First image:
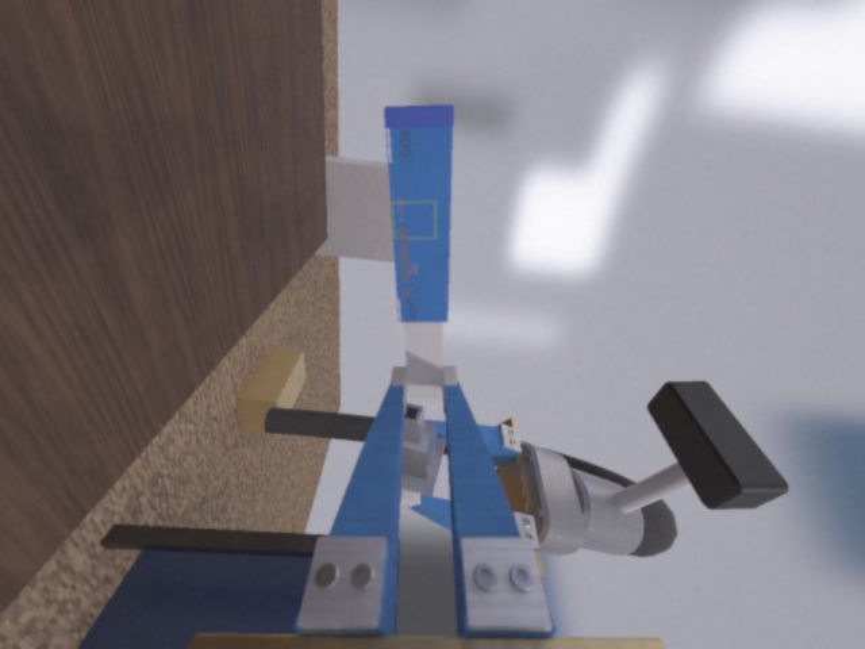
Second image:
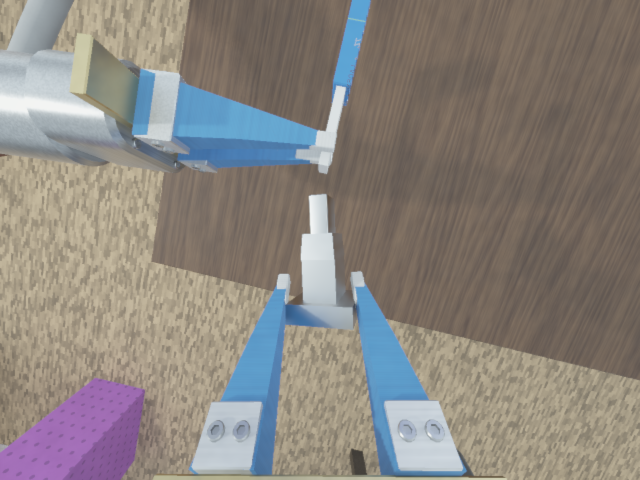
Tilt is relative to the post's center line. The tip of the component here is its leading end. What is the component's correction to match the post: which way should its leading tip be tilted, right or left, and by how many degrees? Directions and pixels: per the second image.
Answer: Right, 15 degrees
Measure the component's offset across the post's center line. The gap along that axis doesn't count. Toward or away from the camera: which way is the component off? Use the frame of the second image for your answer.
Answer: Away from the camera
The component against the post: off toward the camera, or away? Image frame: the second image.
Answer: away
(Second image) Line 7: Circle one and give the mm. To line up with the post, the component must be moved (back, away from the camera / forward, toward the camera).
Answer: Forward, toward the camera, 11.9 mm
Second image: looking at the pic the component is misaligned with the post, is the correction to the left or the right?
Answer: to the left
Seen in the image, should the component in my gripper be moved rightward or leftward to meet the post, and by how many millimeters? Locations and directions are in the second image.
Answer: Leftward, 3.3 mm
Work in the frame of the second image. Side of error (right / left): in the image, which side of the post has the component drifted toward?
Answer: Right
